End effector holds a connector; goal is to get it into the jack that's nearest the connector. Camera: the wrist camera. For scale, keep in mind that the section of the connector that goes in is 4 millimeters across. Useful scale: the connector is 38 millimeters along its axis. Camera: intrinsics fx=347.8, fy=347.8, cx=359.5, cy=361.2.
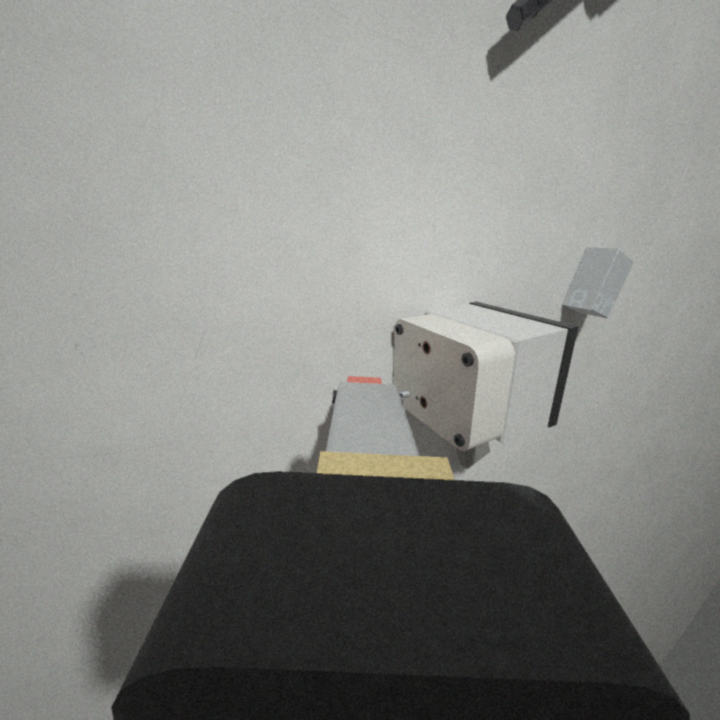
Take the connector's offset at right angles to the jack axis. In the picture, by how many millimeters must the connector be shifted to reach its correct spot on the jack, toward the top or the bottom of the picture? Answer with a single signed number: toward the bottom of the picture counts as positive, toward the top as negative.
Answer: +6 mm
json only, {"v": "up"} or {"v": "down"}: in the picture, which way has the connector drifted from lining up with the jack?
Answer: {"v": "up"}
